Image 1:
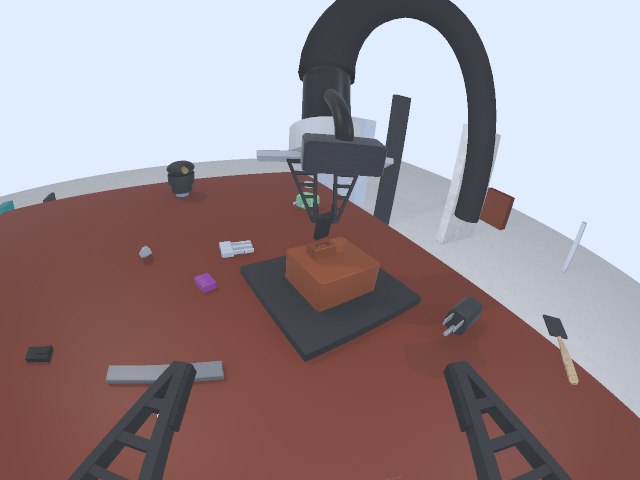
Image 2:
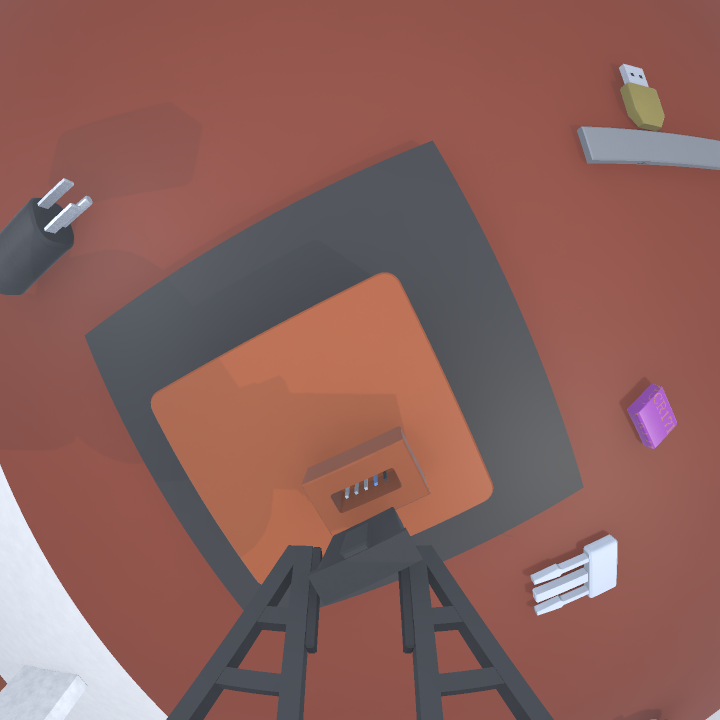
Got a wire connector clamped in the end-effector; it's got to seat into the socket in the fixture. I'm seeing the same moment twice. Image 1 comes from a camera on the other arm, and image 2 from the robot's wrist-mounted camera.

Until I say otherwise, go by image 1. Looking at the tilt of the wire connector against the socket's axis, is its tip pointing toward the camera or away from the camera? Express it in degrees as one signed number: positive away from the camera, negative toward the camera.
18.5
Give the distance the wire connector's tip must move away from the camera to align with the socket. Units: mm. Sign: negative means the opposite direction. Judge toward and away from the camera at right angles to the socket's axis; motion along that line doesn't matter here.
-8
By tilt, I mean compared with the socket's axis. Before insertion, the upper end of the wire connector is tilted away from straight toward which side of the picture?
Right
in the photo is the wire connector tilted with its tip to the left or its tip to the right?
left
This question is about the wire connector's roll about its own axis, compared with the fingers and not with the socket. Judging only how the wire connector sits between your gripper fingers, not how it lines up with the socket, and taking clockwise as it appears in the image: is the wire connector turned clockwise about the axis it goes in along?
No
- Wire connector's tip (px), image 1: (320, 236)
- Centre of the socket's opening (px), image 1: (321, 244)
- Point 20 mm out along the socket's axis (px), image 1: (323, 226)
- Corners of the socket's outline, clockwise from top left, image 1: (313, 244), (326, 241), (329, 243), (316, 247)
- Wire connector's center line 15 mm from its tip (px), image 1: (323, 226)
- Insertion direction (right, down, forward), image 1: [-0.10, 0.88, 0.46]
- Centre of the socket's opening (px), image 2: (366, 491)
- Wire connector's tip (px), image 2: (367, 530)
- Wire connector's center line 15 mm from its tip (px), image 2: (366, 546)
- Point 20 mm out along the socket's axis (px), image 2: (366, 537)
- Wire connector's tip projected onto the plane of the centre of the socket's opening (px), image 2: (367, 522)
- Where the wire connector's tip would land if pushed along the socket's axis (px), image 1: (320, 240)
